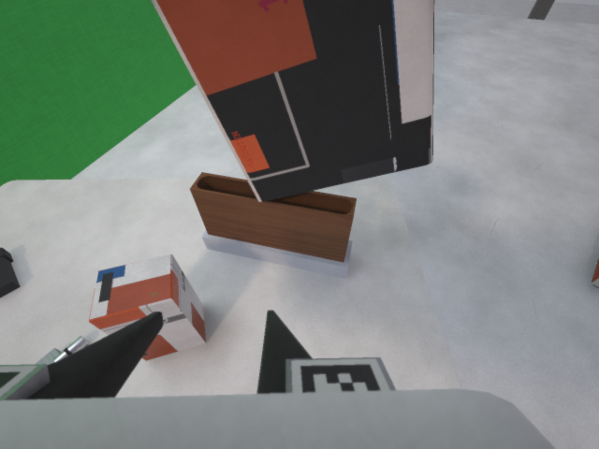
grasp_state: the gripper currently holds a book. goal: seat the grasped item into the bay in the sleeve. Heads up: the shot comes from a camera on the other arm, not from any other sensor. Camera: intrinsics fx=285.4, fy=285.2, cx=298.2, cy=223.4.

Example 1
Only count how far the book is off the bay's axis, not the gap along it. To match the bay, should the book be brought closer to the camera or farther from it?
Farther
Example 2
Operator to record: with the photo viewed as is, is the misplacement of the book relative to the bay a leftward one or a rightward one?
Rightward
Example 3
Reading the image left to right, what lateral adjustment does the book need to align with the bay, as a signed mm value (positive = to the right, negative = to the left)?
-36 mm
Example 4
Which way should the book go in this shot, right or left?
It should go left.
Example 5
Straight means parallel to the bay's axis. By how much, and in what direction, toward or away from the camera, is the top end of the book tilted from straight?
5° away from the camera
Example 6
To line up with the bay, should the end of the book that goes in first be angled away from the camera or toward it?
away
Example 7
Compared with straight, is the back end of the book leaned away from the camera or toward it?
Away from the camera
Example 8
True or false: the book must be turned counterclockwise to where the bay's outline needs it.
False
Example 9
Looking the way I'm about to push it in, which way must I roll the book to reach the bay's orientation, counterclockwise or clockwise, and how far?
Clockwise, 13°.
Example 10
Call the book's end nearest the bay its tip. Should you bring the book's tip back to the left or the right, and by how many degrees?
The left, 17°
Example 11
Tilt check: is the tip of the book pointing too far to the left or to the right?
right
